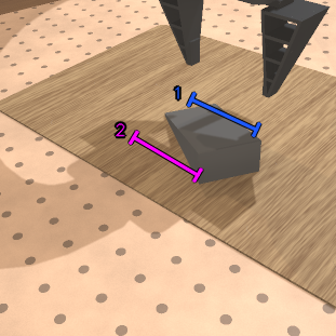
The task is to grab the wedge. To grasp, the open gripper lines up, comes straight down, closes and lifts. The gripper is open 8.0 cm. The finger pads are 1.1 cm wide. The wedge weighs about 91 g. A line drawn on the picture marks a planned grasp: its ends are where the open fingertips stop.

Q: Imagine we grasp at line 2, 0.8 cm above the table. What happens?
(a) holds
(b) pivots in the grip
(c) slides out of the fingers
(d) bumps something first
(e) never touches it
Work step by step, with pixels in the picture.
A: Open fingertips: (133, 137) and (197, 175)
Way in: a finger hits the wedge at (198, 154).
Answer: d
